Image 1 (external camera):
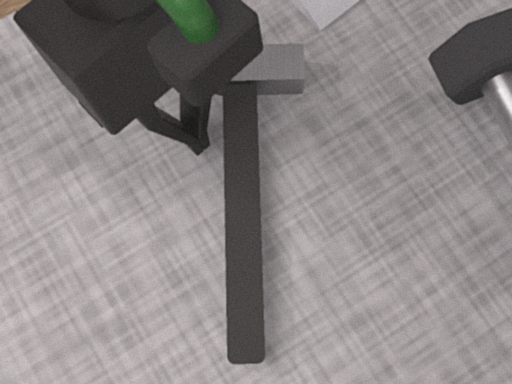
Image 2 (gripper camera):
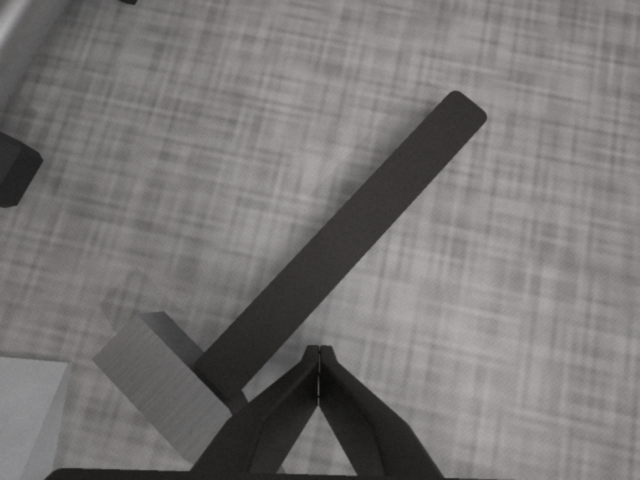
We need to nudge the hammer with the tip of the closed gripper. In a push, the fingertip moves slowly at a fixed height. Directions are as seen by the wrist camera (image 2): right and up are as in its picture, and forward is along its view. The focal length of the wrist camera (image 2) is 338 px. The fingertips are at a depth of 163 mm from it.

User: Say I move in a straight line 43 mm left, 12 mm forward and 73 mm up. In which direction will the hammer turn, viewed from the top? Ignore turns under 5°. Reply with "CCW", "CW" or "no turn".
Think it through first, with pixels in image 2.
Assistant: The push goes from (319, 366) to (236, 215).
In image 2, it goes mostly up.
The center of mass is at (209, 377). Projected to the push's height, it's at (213, 374).
The push's line passes right of the center of mass.
Pushing up, right of the center of mass, turns it counterclockwise.
Answer: CCW
